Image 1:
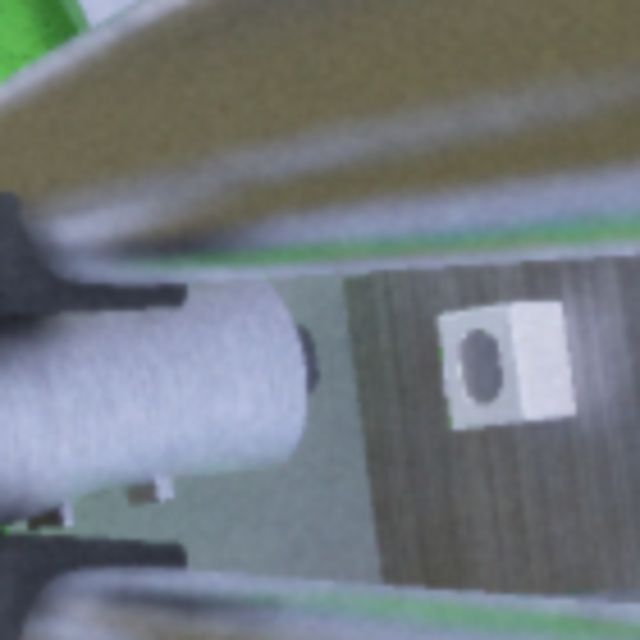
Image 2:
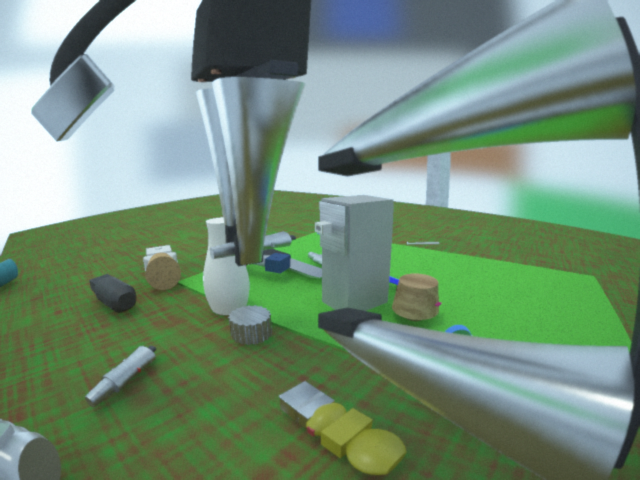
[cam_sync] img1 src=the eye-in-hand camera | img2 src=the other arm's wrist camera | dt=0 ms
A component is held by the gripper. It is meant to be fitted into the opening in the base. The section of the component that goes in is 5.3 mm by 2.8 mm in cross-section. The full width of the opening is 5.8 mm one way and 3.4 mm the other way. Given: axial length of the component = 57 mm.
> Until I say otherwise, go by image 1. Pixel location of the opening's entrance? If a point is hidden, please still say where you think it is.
[480, 367]
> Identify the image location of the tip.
[300, 359]
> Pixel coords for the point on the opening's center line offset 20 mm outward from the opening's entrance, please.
[335, 378]
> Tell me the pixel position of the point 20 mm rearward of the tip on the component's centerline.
[130, 392]
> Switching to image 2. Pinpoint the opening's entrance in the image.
[318, 228]
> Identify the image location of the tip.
[293, 237]
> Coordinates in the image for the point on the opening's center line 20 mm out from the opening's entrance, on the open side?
[292, 232]
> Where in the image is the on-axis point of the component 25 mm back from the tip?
[260, 243]
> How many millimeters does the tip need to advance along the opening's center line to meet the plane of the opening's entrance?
18.3 mm
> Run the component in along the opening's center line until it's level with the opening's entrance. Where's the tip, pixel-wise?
[317, 233]
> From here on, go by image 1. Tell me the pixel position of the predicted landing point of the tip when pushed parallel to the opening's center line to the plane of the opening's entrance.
[432, 351]
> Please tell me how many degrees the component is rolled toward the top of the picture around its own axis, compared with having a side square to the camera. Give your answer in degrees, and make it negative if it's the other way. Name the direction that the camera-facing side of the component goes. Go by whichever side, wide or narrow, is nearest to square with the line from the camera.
-1
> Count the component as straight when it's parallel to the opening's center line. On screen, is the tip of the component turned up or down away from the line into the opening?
up
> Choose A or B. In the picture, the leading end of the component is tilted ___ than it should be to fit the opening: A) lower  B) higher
B
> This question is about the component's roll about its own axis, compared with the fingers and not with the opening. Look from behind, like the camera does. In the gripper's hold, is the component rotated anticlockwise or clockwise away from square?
It's rotated anticlockwise by 7 degrees.
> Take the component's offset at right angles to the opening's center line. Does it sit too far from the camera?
Yes.
